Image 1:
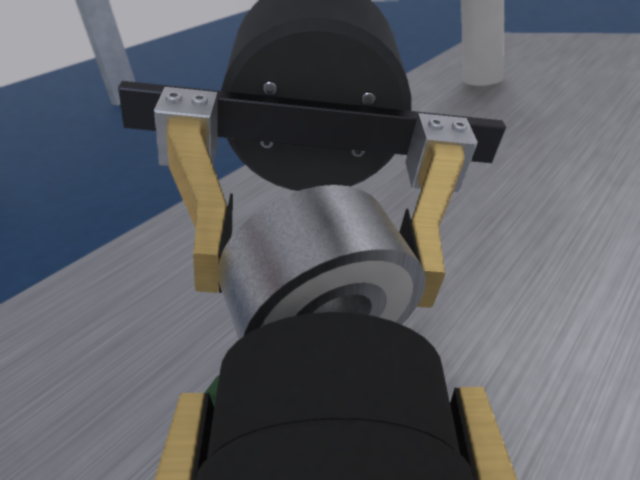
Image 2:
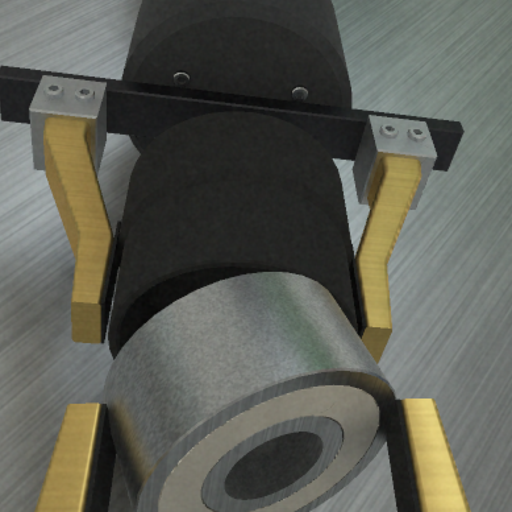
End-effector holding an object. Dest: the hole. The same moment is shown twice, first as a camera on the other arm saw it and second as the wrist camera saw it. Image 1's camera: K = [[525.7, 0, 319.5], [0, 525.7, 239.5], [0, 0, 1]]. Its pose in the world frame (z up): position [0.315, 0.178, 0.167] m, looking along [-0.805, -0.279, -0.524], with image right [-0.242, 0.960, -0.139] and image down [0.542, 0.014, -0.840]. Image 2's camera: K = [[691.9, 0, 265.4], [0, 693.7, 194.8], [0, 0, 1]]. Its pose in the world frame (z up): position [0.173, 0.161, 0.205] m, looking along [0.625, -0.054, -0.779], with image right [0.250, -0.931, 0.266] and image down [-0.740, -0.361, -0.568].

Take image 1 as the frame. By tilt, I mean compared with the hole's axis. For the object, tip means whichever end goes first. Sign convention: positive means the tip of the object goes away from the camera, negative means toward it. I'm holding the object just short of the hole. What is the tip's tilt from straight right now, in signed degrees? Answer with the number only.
4

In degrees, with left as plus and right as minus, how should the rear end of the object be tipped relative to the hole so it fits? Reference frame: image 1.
-21°

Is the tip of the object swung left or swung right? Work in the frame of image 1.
It's swung right.

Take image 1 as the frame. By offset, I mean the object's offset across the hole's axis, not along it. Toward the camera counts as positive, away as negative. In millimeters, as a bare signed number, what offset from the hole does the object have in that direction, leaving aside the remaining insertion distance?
8.2

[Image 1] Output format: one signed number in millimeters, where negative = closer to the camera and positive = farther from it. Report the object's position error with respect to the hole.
-8.2

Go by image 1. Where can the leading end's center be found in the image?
[337, 319]

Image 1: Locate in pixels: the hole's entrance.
[331, 378]

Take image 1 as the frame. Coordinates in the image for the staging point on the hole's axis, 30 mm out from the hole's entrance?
[328, 278]

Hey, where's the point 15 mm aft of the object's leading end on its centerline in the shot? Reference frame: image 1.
[313, 271]

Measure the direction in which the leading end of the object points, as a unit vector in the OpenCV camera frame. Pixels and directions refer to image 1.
[0.37, 0.69, -0.62]

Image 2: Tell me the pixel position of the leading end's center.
[228, 365]

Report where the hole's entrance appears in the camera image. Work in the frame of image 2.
[233, 347]

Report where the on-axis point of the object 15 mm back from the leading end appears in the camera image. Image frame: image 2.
[260, 435]

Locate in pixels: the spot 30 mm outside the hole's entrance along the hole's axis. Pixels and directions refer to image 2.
[231, 494]

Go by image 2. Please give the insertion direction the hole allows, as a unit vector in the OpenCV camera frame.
[-0.02, -0.65, 0.76]

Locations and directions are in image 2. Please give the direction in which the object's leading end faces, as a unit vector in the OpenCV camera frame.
[-0.39, -0.59, 0.70]

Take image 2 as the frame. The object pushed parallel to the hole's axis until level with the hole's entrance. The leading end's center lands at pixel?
[229, 320]

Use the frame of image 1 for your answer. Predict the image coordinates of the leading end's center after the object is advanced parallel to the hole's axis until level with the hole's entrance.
[339, 358]
